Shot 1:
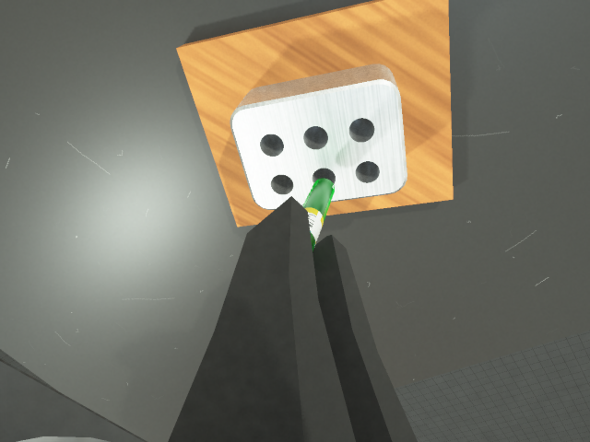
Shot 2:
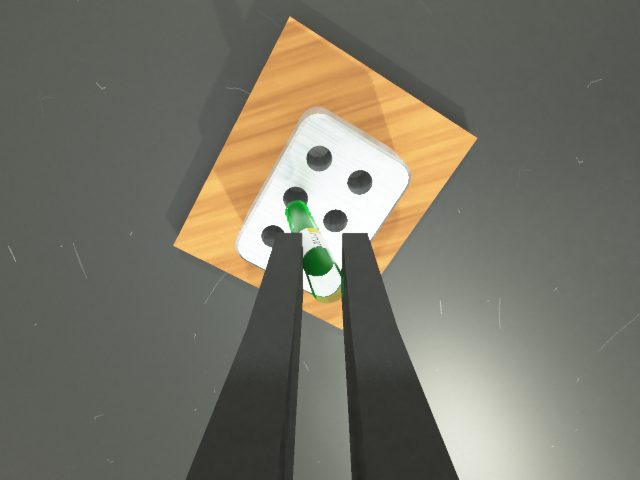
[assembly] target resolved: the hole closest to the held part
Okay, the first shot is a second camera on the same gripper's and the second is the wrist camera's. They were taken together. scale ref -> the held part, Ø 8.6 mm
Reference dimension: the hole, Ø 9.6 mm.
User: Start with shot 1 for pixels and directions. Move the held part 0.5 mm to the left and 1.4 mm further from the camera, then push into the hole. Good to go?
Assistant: Not yet. Tilt the held part's tail end 6.5 degrees to the right and 6.3 degrees further from the camera, pivoting on its tip. Then make that move, and guide it straight in.
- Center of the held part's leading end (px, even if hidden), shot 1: [324, 187]
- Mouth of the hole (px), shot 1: [323, 178]
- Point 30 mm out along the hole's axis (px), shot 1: [319, 217]
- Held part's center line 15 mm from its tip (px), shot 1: [317, 202]
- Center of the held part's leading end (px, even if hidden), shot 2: [296, 211]
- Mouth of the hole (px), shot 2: [295, 198]
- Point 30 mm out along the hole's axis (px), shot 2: [292, 226]
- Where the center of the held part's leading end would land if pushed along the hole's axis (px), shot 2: [297, 202]
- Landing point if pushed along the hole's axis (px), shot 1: [325, 175]
